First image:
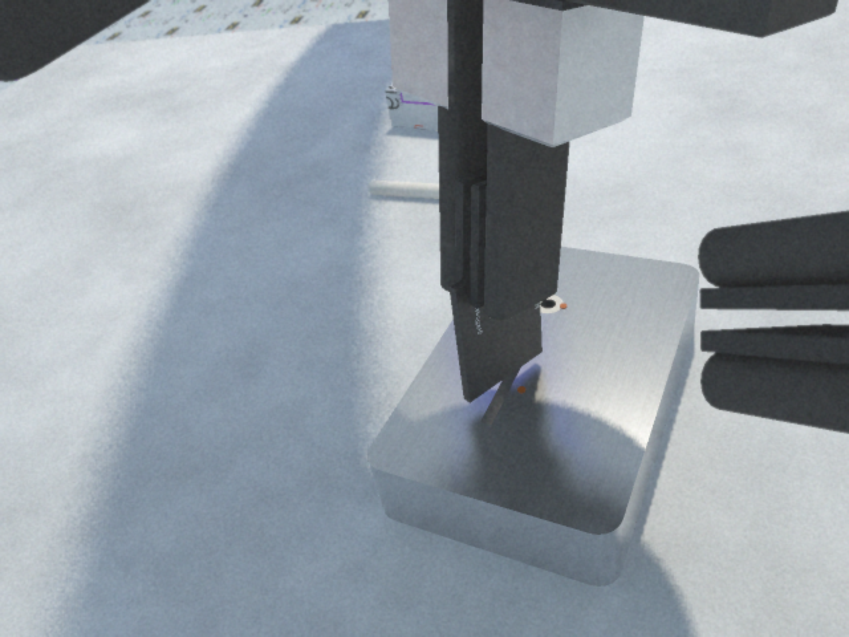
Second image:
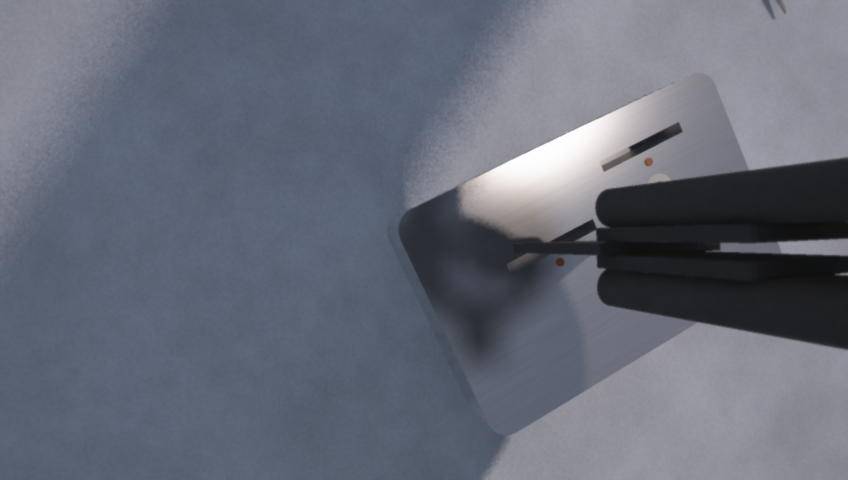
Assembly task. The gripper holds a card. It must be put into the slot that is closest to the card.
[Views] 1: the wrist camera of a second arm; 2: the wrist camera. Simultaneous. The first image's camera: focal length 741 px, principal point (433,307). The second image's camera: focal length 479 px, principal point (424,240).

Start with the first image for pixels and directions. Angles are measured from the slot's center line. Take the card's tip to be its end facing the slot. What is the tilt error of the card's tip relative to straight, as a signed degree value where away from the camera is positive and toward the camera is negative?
-2°
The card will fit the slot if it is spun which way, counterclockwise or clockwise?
counterclockwise
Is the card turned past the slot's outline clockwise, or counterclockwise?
clockwise
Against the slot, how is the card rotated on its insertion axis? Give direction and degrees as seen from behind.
Clockwise 24°
